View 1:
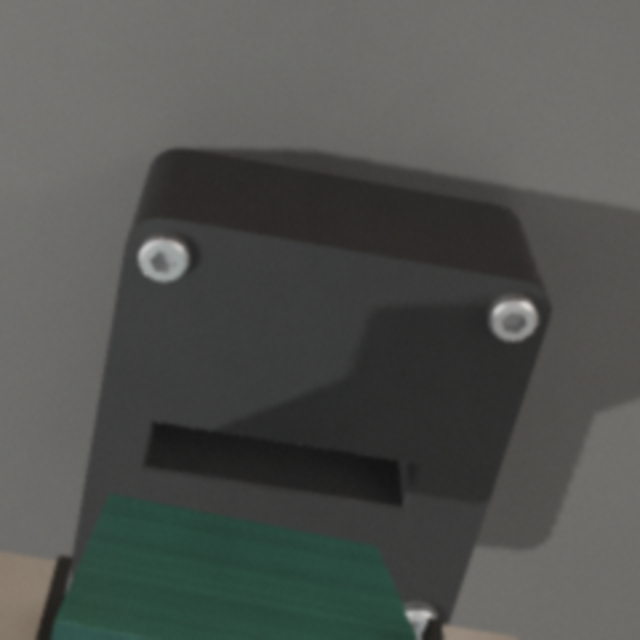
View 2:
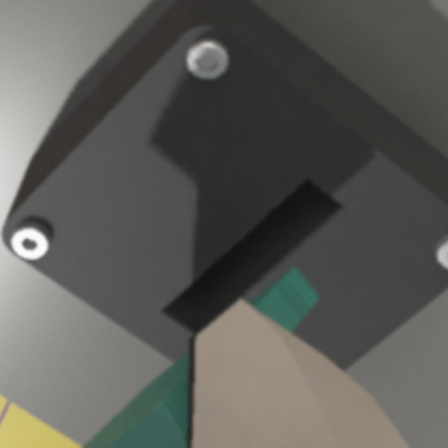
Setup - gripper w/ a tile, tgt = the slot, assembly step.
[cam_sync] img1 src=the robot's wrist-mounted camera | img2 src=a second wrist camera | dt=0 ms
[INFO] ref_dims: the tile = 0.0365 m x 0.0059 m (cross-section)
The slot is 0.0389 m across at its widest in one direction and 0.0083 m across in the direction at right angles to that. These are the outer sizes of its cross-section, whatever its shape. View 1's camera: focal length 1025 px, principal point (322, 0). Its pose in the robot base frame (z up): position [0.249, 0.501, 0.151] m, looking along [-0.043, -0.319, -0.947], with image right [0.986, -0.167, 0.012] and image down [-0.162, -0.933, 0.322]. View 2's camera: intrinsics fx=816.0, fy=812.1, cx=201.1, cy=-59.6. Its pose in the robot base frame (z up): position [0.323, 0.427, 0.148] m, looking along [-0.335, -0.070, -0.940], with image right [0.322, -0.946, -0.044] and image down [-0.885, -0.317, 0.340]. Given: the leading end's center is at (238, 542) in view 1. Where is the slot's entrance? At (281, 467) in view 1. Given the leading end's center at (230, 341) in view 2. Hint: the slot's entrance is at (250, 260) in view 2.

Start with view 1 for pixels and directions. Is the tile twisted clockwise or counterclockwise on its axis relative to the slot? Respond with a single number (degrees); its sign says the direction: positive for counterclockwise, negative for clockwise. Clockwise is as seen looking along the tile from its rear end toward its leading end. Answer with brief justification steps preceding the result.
Across its leading end, its midline runs from (103, 516) to (372, 568)
Matched to the slot, that would run from (102, 519) to (372, 565)
So it's rolled about 1° clockwise
Answer: -1

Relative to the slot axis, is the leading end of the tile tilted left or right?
left

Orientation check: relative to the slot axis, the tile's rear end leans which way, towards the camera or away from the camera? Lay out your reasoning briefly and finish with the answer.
If it were straight, the tile would be seen about 47° from end-on
It's seen about 16° from end-on
Its rear end leans 47 - 16 = 31° towards the camera, so its leading end points away from the camera
Answer: towards
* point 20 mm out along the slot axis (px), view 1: (276, 584)
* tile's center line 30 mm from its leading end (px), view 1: (241, 633)
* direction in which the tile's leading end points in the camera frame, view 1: [-0.09, 0.20, 0.98]
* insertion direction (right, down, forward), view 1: [-0.01, -0.32, 0.95]
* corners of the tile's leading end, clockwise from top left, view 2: (149, 382), (295, 264), (320, 296), (170, 413)
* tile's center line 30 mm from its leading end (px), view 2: (136, 441)
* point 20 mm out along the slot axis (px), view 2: (251, 351)
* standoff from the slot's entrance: 14.2 mm
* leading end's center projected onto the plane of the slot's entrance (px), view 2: (231, 278)
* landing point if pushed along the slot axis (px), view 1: (245, 462)

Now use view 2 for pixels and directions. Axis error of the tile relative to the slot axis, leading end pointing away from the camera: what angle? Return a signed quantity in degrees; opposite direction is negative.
20

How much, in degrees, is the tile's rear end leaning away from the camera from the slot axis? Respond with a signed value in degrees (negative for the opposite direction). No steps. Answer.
-20
